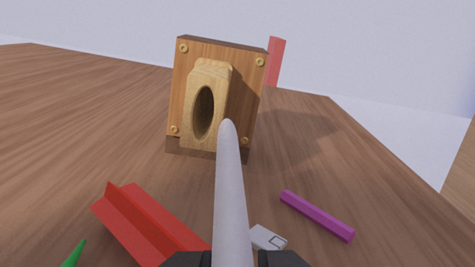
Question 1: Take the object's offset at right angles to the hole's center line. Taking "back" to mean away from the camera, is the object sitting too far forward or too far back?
too far back
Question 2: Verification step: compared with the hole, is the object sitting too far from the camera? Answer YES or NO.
YES
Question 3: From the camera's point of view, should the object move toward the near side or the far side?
Toward the near side.
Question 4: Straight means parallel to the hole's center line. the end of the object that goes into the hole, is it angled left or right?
left
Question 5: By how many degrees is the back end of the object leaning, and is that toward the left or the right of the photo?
1.8°, toward the right.
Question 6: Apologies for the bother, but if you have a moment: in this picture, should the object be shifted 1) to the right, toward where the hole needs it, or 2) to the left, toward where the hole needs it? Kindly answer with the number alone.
2
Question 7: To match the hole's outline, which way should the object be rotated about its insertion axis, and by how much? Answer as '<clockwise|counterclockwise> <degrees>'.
clockwise 11.2
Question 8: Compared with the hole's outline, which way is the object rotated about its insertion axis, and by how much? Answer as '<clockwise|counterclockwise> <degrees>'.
counterclockwise 11.2
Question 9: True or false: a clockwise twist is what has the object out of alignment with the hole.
False
